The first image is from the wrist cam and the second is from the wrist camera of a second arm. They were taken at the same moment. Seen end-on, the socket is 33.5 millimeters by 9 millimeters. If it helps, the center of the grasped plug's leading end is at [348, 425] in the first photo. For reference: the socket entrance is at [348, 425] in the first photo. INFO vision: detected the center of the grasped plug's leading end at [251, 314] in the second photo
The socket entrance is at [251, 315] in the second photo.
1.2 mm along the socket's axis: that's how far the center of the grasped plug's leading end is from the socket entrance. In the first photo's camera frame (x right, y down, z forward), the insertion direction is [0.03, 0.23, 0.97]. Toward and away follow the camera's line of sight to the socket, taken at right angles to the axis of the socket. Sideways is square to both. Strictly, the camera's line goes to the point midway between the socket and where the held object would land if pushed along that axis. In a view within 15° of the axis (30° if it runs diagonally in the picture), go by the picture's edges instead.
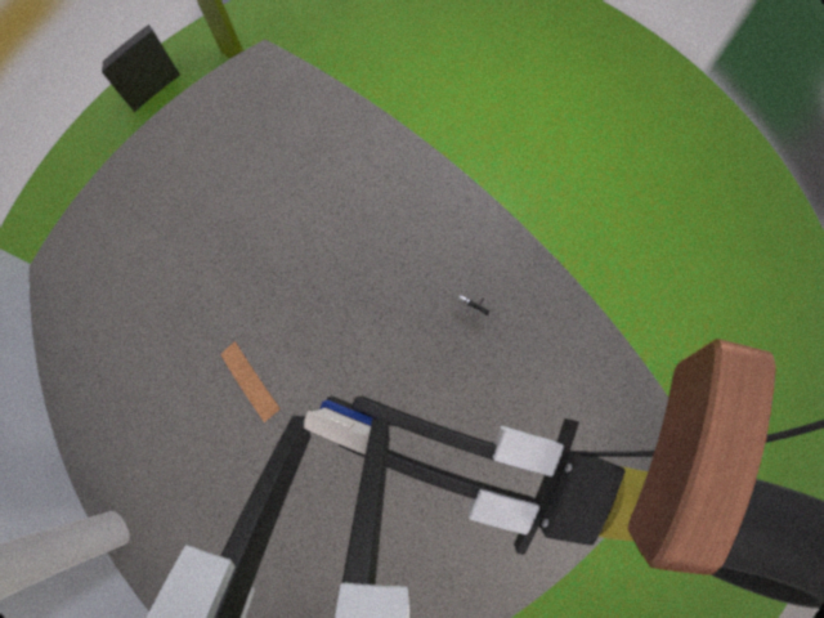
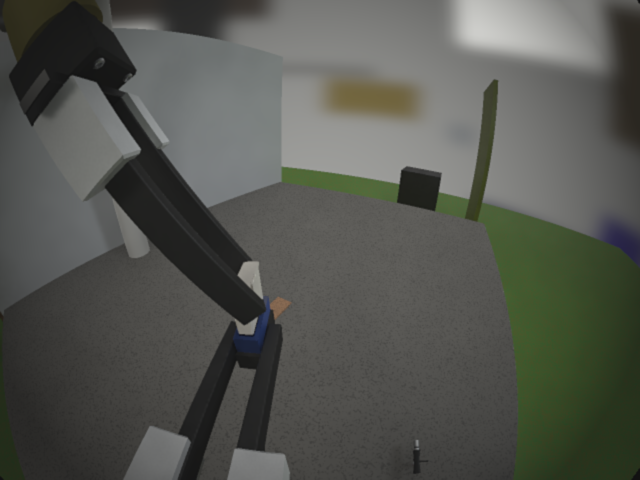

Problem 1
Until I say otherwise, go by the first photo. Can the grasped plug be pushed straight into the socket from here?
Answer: Yes. It's lined up and straight, so guide it straight in.

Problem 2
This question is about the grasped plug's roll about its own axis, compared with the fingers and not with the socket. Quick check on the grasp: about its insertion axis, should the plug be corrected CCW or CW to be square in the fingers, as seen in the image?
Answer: CCW

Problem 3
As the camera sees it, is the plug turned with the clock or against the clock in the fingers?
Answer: with
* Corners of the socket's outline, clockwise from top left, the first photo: [324, 407], [379, 429], [373, 443], [319, 421]
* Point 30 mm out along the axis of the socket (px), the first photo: [335, 433]
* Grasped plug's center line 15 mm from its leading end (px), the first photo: [342, 429]
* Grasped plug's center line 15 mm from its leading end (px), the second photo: [247, 295]
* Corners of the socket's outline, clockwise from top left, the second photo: [250, 297], [263, 298], [253, 336], [238, 335]
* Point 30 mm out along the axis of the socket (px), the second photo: [243, 275]
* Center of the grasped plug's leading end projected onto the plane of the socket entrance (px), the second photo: [252, 315]
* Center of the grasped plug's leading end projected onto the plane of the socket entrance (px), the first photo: [348, 425]
